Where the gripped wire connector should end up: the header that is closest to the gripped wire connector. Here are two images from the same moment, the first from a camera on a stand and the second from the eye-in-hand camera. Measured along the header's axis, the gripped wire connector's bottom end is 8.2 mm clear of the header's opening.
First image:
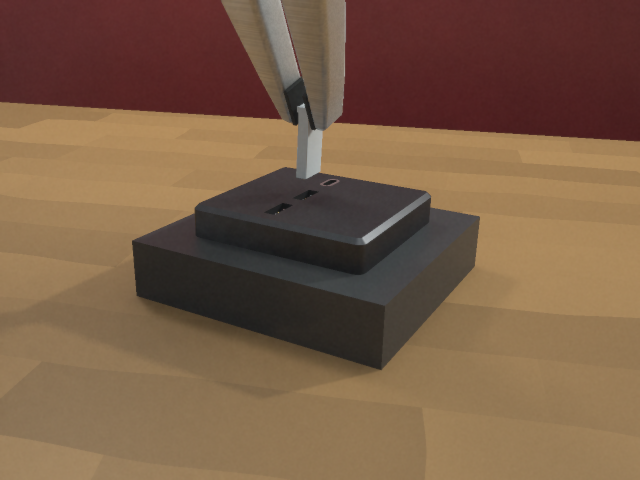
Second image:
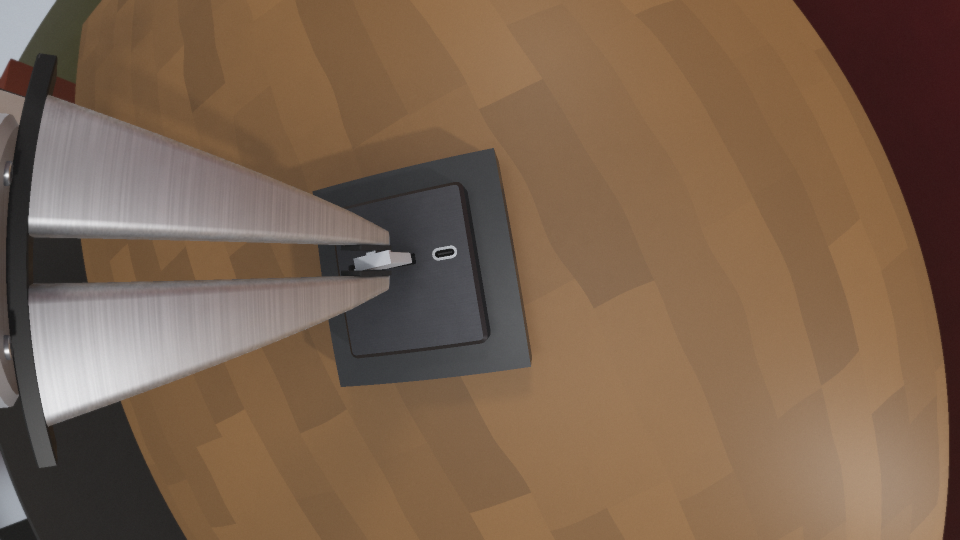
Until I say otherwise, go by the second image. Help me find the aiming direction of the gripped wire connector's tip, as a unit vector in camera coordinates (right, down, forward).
[0.15, 0.00, 0.99]
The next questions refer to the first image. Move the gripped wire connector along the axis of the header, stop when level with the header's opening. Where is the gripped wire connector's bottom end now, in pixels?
(308, 194)
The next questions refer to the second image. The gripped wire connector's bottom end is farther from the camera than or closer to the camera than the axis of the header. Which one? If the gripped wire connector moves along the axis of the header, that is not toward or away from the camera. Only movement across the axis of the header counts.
Closer
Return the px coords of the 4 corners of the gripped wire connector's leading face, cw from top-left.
(382, 259), (410, 252), (412, 262), (384, 269)
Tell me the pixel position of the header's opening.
(401, 260)
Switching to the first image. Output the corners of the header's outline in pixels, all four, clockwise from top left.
(291, 198), (308, 189), (319, 191), (302, 200)
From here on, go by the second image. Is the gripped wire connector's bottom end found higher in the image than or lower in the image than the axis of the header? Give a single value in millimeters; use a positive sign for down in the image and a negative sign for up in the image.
0.2
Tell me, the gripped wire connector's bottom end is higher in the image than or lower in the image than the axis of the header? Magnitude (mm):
Lower, 0.2 mm
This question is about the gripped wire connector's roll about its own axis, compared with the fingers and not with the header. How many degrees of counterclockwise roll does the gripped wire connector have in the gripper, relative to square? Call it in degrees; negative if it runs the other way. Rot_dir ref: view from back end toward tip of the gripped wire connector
12
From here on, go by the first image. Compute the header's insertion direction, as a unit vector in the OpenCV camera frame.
[-0.02, 0.93, 0.36]
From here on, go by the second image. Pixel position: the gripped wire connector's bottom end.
(397, 260)
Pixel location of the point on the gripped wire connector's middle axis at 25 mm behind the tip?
(374, 261)
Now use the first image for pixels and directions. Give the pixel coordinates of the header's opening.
(305, 194)
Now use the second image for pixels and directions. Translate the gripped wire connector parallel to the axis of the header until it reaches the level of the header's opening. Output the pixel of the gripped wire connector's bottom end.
(403, 261)
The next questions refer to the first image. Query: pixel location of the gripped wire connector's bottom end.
(308, 174)
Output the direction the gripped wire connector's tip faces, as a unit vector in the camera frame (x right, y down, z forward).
[-0.05, 0.92, 0.38]
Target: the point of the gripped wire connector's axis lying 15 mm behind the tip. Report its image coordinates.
(310, 137)
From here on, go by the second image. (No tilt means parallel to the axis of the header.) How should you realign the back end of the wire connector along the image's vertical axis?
Tilt it up
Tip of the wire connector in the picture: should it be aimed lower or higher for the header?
lower
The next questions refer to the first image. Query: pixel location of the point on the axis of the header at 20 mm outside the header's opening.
(306, 145)
